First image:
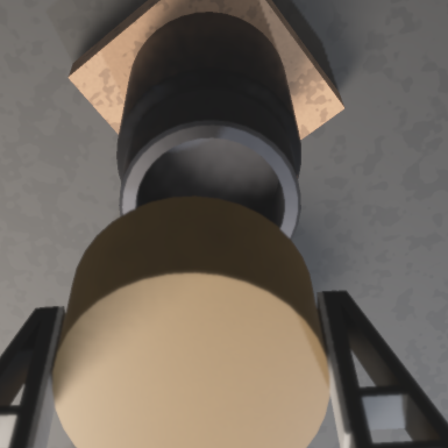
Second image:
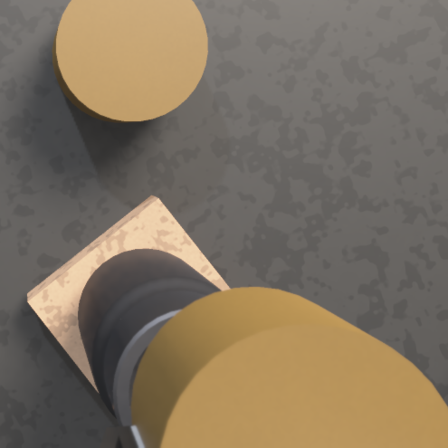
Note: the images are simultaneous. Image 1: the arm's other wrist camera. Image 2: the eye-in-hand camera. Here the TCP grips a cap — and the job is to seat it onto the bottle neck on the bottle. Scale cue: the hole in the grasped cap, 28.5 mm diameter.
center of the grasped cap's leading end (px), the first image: [192, 306]
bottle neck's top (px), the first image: [210, 209]
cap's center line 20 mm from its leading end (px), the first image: [191, 393]
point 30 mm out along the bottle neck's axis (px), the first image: [212, 313]
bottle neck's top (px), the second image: [199, 395]
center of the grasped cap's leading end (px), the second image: [254, 410]
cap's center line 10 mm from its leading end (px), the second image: [279, 441]
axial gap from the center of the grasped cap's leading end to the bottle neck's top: 20.1 mm
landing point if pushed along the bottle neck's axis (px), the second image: [215, 364]
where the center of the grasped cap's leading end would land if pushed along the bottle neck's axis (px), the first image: [193, 238]
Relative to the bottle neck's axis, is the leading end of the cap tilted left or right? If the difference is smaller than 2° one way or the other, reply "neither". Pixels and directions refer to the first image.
neither
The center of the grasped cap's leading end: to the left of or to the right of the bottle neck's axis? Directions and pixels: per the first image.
left
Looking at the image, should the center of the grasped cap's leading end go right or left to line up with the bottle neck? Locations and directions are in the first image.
right
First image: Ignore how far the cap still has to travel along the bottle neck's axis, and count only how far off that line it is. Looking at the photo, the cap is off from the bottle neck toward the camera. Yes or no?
No
